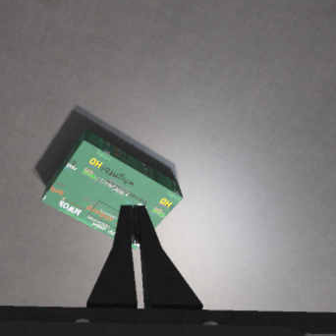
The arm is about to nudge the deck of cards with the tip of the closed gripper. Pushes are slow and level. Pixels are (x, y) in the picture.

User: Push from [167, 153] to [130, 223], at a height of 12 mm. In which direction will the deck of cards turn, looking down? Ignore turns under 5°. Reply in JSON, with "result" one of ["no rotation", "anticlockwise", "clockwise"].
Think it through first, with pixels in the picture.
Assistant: In the picture, it goes mostly down.
The center of mass is at [111, 192].
The push's line passes right of the center of mass.
Pushing down, right of the center of mass, turns it clockwise.
Answer: {"result": "clockwise"}
